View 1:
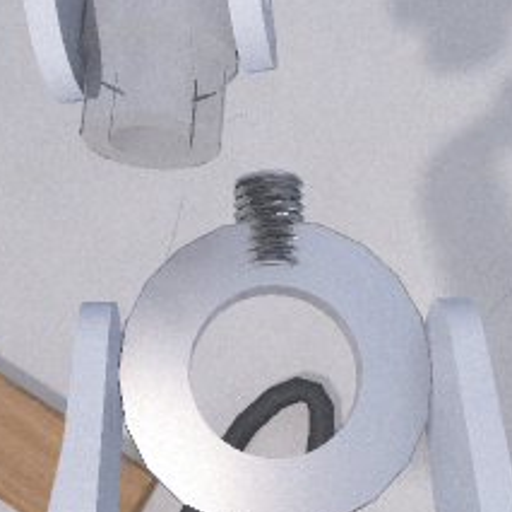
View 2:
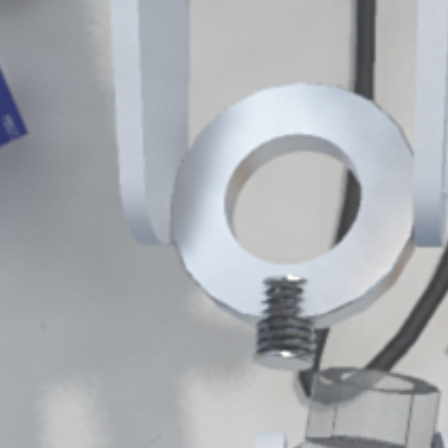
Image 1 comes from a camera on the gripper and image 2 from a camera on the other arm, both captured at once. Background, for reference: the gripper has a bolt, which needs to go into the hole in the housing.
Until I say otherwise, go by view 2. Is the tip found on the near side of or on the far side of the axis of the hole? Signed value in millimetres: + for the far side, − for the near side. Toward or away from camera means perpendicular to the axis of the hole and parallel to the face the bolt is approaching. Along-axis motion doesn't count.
8
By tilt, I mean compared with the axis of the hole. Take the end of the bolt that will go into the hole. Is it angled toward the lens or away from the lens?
Toward the lens
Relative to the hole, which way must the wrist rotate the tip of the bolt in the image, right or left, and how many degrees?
Left, 4.9 degrees
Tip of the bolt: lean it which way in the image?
Left
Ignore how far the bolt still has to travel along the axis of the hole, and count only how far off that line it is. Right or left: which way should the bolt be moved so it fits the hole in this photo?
right
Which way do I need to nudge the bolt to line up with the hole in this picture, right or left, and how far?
Right, 15 mm
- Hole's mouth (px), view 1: (150,143)
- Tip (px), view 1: (268,181)
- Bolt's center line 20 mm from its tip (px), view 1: (272,323)
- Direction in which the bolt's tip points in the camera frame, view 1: [-0.02, -0.98, 0.20]
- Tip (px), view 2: (283,363)
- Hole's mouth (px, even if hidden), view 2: (377,381)
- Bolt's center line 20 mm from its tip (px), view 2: (292,245)
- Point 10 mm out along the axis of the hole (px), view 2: (387,316)
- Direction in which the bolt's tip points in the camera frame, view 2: [-0.07, 0.98, -0.18]
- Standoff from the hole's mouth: 2 mm
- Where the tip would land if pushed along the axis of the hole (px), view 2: (281,376)
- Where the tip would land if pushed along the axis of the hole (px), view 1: (268,167)
